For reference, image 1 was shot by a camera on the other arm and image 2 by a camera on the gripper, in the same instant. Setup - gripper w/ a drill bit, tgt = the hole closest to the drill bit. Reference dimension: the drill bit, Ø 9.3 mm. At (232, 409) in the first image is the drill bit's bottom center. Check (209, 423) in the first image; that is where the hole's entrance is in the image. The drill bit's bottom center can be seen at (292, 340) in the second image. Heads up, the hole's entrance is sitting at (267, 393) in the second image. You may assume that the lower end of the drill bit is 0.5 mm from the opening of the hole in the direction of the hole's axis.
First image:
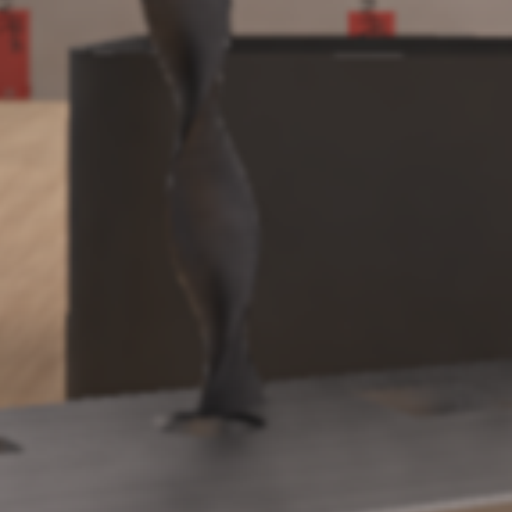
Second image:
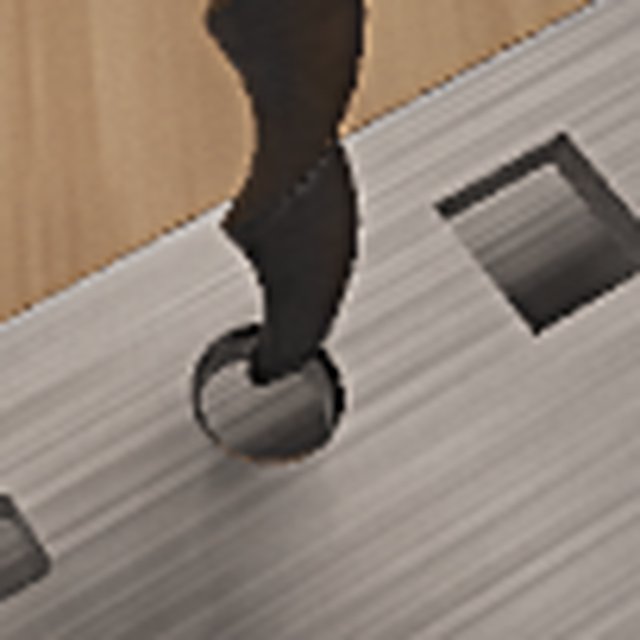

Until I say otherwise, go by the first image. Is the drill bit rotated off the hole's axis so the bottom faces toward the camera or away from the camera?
toward

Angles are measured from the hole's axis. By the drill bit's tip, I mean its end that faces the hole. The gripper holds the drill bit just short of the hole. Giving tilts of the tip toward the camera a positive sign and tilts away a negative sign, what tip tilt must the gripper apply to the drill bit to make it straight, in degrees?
-1.5°

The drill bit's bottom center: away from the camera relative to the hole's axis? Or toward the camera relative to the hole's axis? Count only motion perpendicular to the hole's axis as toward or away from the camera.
away

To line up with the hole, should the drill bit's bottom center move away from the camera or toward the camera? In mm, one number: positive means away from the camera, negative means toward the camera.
-3.8

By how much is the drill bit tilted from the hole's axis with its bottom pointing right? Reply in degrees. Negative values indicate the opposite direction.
6.9

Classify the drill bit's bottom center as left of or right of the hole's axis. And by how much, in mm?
right, 2.3 mm
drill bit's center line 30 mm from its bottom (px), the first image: (198, 106)
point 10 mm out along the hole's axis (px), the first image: (210, 319)
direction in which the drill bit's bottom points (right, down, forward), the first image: [0.11, 0.99, -0.08]
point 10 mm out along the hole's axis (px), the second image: (282, 332)
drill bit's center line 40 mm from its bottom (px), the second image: (283, 22)
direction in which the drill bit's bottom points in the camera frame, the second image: [0.11, 0.50, 0.86]
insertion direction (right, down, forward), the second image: [-0.01, 0.48, 0.87]
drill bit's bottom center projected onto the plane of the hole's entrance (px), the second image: (291, 343)
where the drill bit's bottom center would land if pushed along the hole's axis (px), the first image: (232, 414)
